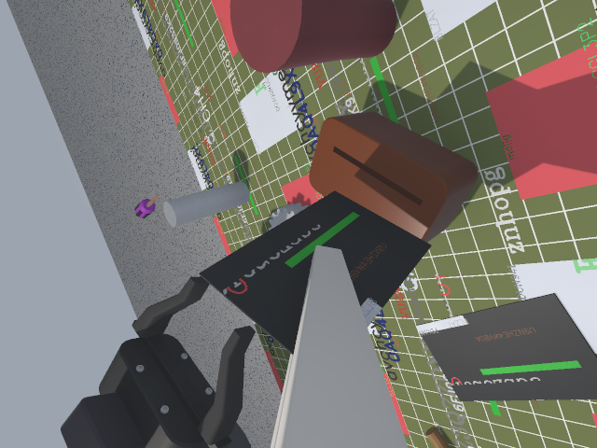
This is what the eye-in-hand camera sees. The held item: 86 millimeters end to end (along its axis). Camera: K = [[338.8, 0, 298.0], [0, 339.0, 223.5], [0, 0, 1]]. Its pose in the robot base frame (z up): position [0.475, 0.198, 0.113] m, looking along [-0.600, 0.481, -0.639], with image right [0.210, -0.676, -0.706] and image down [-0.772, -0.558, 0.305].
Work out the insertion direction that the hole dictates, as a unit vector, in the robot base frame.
[0.00, 0.00, -1.00]
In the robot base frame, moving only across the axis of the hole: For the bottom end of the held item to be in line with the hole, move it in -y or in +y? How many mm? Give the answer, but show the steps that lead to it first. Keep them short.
Move down in the image ≈ -20.4 mm, along [-0.61, -0.79, 0.00]
Move away from the camera ≈ -0.2 mm, along [-0.79, 0.61, 0.00]
y: -20.4 × -0.79 + -0.2 × 0.61 = 16.0 mm
Answer: 16.0 mm +y
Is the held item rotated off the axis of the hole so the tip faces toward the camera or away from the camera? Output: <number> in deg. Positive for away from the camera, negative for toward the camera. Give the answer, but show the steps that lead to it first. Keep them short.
Tip at [379, 216]
50 mm back along its center line: [321, 266]
If it were straight, that would be at [309, 253]
The difference has a component of 4.9 px toward the camera
At about 1.66 px/mm, that's 4.9 / 1.66 = 3.0 mm
Its back end leans asin(3.0 / 50) = 3° that way, so its tip points away from the camera
Answer: 3
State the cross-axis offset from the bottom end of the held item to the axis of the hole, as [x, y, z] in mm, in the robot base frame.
[12.6, 16.1, 0.0]
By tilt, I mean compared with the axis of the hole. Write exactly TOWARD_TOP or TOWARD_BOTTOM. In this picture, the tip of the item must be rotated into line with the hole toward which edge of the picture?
TOWARD_BOTTOM
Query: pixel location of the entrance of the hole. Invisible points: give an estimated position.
[374, 173]
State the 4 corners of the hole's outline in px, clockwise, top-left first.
[334, 146], [423, 200], [420, 206], [332, 151]
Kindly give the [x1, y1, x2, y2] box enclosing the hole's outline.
[332, 146, 423, 206]
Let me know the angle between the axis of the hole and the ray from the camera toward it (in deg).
36
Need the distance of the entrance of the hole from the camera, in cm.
17.7 cm
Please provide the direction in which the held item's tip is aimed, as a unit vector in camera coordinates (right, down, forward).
[0.62, -0.40, 0.68]
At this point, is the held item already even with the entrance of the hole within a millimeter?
No
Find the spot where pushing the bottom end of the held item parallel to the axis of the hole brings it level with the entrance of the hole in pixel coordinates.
[390, 211]
